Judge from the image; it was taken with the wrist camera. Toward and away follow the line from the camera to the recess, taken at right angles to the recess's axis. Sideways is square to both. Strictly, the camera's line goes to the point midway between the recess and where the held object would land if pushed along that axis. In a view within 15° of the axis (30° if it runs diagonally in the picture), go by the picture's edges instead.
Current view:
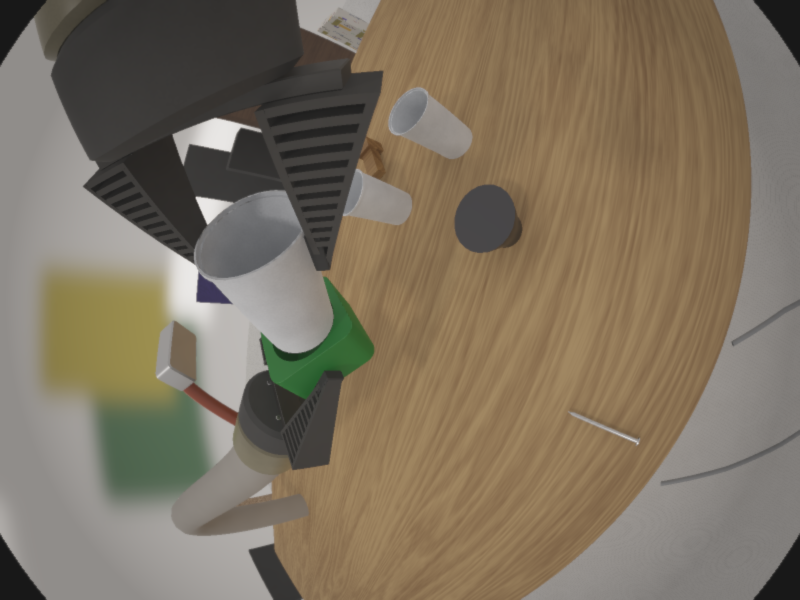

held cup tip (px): (299, 320)
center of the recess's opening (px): (301, 326)
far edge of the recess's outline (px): (284, 310)
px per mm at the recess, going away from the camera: 1.0
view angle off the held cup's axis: 36°
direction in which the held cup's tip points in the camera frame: [0.02, 0.56, 0.83]
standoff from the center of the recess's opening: 7.9 mm
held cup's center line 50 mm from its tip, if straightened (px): (243, 267)
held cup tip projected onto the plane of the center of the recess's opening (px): (306, 327)
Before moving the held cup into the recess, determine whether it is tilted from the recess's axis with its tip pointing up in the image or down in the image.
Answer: down
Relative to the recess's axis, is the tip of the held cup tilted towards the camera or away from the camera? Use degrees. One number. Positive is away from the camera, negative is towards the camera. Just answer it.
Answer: 16
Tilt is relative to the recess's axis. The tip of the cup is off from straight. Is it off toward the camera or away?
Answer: away
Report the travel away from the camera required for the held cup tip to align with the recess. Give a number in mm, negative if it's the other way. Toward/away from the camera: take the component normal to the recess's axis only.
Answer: 4.8
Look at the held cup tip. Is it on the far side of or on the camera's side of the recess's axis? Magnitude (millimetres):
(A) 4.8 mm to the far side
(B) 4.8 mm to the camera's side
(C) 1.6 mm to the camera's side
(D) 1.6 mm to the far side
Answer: B
